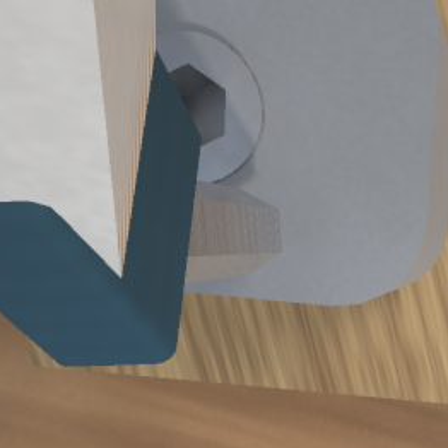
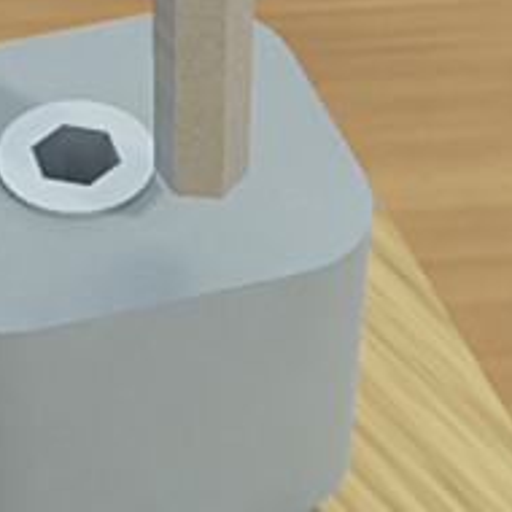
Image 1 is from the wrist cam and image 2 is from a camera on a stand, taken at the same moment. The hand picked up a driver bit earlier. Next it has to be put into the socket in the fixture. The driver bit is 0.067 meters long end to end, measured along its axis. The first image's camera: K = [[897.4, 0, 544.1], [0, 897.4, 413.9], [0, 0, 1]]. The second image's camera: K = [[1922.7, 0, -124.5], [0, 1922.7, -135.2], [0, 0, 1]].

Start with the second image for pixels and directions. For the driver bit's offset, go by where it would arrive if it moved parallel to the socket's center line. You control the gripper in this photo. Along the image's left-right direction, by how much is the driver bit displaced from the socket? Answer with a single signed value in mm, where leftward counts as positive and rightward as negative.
-12.4 mm

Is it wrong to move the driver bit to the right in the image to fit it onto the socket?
Yes

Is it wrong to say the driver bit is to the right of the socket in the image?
No

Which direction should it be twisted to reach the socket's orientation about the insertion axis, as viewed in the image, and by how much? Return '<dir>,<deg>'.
clockwise,8

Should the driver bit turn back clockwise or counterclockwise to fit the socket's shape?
clockwise

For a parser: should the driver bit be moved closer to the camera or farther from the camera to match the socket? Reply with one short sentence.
It should be moved farther from the camera.
